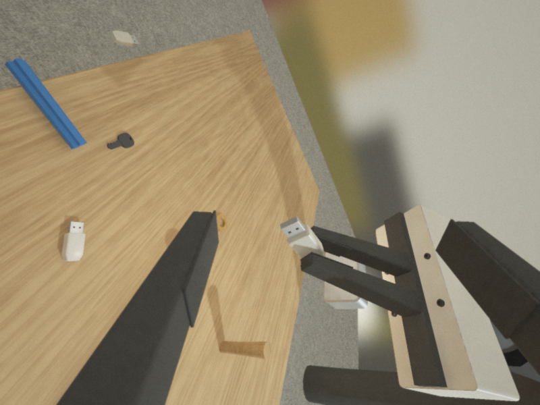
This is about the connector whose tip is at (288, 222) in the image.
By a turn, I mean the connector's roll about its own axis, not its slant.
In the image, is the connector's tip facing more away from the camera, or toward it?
toward
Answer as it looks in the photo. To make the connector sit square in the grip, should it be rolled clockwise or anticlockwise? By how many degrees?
clockwise, 17 degrees
